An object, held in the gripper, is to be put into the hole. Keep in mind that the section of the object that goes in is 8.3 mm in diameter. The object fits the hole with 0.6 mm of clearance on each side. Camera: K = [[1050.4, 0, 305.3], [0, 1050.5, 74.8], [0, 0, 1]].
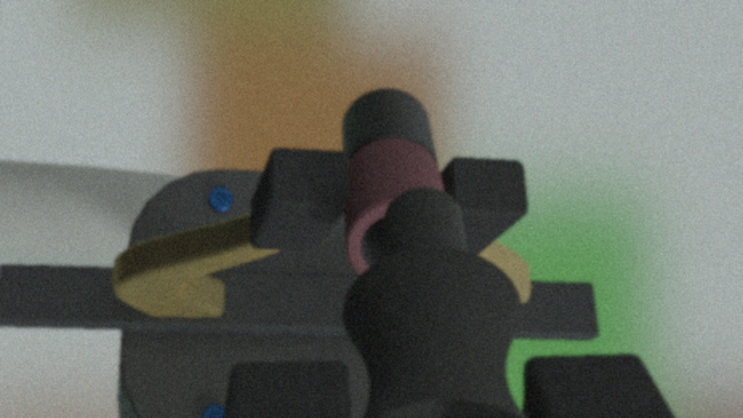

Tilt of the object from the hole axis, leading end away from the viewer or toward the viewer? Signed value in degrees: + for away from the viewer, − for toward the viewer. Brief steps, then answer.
Leading end at (422, 216)
20 mm back along its center line: (435, 357)
If it were straight, that would be at (441, 336)
The difference has a component of 21.8 px away from the viewer
At about 8.76 px/mm, that's 21.8 / 8.76 = 2.5 mm
Its rear end leans asin(2.5 / 20) = 7° that way, so its leading end points toward the viewer
So: -7
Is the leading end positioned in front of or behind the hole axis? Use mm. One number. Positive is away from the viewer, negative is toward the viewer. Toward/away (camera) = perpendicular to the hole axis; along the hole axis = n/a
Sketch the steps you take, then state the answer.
Leading end at (422, 216), hole at (399, 246)
Gap along the axis ≈ 12.2 mm
Pushed straight in, it lands at (414, 160)
Its miss has a component of 83.4 px toward the viewer
Scale that way ≈ 7.09 px/mm
Offset = 83.4 / 7.09 = 11.8 mm
So: -11.8
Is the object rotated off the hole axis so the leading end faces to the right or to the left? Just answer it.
Right
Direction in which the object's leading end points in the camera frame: [0.03, -0.53, 0.84]
